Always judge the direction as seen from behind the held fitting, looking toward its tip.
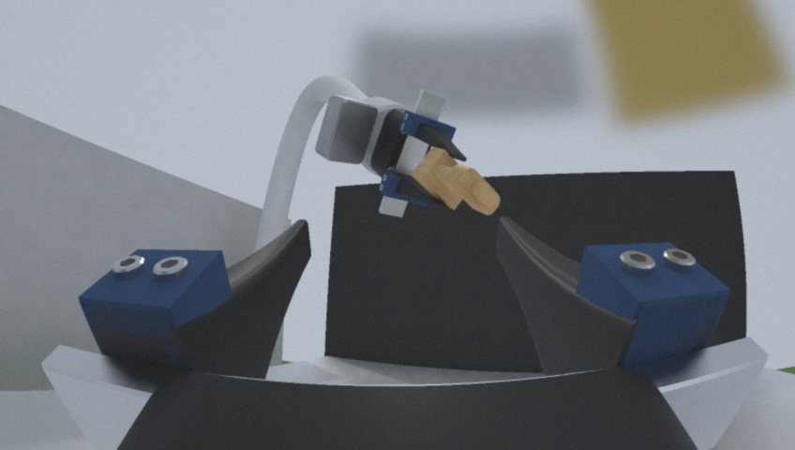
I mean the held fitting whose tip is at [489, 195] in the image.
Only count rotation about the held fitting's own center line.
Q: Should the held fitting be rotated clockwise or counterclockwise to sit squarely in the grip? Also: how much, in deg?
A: clockwise, 25°
